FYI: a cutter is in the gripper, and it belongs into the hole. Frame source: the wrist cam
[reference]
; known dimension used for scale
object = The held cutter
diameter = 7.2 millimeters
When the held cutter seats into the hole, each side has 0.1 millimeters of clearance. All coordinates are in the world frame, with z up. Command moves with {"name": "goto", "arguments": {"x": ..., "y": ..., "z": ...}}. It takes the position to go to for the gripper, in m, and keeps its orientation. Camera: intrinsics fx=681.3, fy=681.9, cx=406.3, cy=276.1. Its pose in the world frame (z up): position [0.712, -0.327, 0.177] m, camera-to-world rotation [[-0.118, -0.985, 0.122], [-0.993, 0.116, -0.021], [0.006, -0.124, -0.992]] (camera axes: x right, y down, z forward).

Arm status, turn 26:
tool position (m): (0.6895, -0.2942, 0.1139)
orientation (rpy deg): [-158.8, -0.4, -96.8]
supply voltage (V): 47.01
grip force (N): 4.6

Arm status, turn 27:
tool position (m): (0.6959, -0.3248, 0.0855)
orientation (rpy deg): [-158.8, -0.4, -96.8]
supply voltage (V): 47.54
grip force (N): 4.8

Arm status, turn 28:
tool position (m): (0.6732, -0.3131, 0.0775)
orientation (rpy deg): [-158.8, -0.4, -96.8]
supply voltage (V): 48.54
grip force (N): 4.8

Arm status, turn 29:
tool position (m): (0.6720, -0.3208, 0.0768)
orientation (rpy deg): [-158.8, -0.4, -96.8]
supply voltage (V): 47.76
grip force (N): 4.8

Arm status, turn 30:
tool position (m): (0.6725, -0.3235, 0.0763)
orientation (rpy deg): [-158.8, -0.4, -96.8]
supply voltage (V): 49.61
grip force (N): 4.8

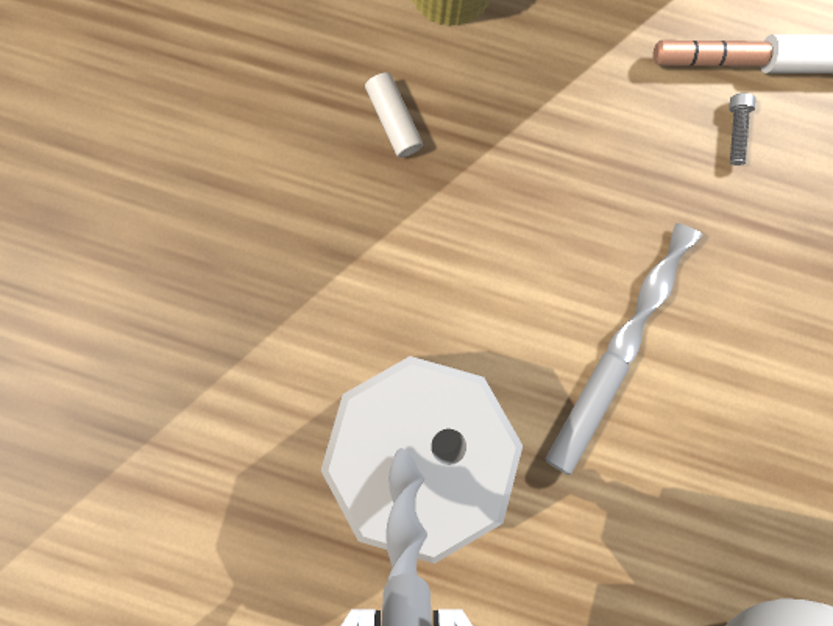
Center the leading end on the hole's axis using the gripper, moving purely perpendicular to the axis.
{"name": "goto", "arguments": {"x": 0.6745, "y": -0.3327, "z": 0.0763}}
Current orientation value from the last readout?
[-158.8, -0.4, -96.8]
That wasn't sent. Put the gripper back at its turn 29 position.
{"name": "goto", "arguments": {"x": 0.6720, "y": -0.3208, "z": 0.0768}}
